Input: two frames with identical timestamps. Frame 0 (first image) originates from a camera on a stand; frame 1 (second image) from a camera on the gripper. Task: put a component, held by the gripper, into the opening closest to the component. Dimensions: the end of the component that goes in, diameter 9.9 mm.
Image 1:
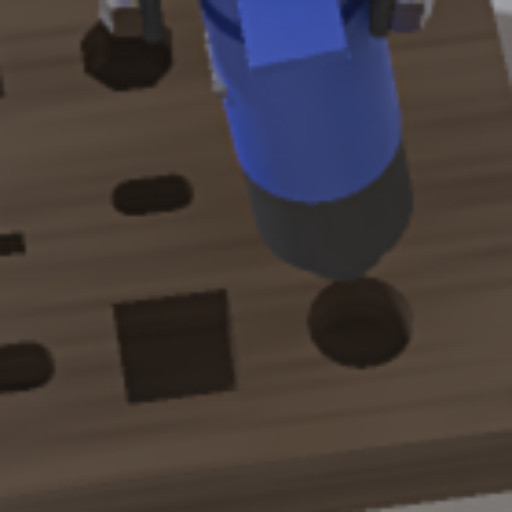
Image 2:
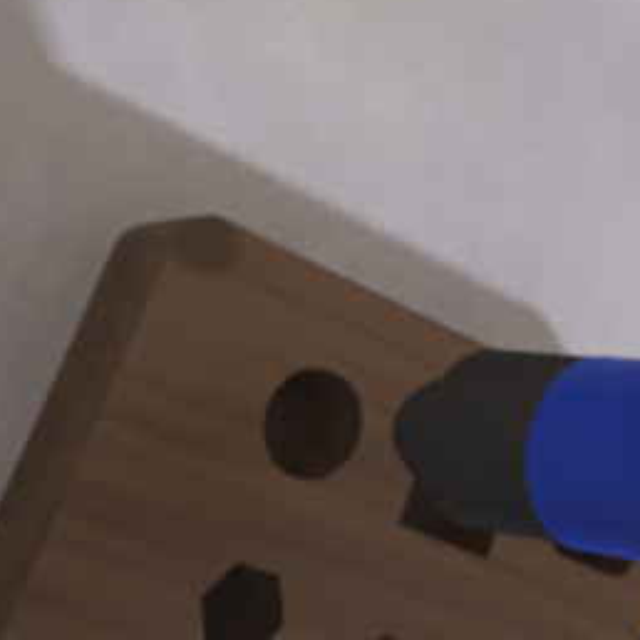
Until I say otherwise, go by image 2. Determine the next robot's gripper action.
Swing the component's back end 3.0 degrees toward the top of the picture and 6.9 degrees nearer to the camera, pivoting on its tip. Shift the component 2.4 mm nearer to the camera. Then push it straight in.
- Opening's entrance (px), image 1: [360, 322]
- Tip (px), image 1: [343, 251]
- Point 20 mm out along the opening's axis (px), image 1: [366, 224]
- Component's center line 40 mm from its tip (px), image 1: [297, 36]
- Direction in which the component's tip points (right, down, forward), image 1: [0.16, 0.53, 0.83]
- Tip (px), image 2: [422, 429]
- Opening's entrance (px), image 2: [313, 423]
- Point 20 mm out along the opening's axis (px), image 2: [421, 428]
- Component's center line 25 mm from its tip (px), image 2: [607, 453]
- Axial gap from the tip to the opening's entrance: 16.3 mm
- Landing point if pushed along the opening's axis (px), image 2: [334, 425]
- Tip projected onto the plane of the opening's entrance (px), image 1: [339, 330]
